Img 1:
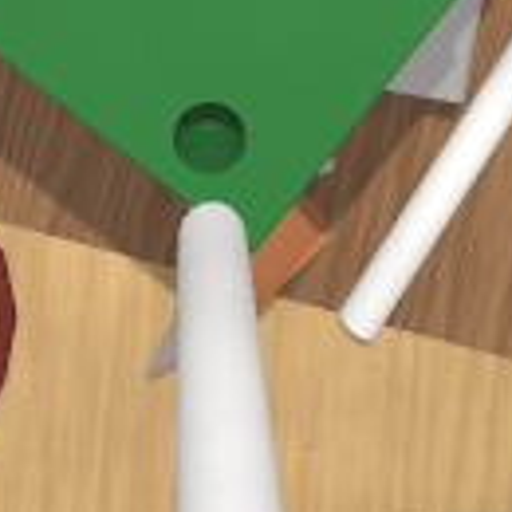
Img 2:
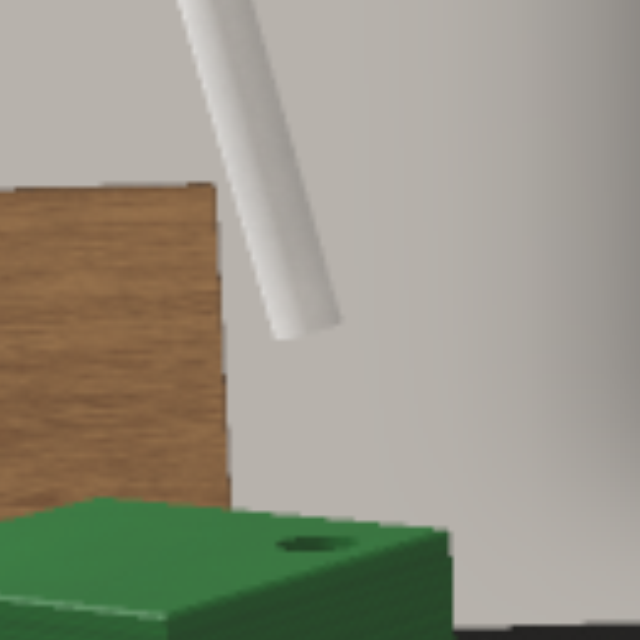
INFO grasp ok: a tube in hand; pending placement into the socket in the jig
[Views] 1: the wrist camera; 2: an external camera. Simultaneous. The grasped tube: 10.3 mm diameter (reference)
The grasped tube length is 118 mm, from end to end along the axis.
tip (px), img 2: (308, 330)
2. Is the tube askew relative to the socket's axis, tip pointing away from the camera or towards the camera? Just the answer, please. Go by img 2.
towards
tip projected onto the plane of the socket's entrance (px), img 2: (317, 542)
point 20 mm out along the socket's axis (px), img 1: (207, 199)
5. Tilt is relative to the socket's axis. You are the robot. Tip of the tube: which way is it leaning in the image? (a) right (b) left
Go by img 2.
a
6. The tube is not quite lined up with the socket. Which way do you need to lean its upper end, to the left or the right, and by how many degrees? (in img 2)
To the right, 13°
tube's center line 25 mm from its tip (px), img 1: (215, 294)
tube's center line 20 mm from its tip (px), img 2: (271, 197)
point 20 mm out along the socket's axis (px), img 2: (311, 409)
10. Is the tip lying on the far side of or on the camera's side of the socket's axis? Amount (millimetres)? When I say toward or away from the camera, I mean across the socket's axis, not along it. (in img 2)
1 mm to the far side
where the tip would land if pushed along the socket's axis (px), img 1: (215, 138)
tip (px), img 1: (212, 239)
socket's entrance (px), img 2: (317, 543)
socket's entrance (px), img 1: (209, 138)
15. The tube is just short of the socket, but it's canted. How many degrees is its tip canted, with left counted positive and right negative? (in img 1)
+2°
